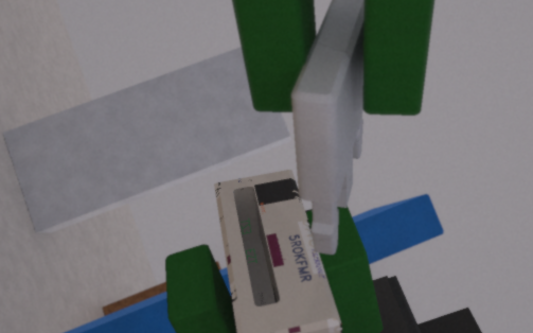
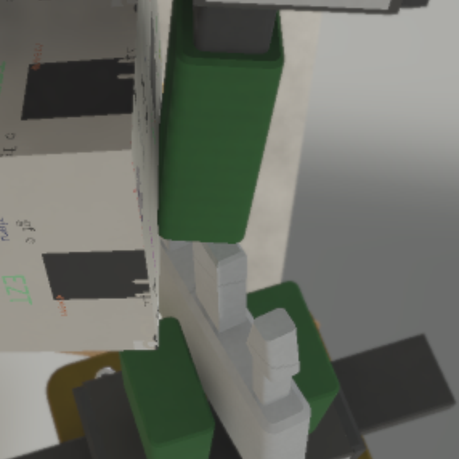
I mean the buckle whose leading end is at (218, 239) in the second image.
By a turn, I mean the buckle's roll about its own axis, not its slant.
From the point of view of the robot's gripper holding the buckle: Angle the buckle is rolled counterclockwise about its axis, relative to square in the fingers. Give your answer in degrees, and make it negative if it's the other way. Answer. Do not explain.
-8
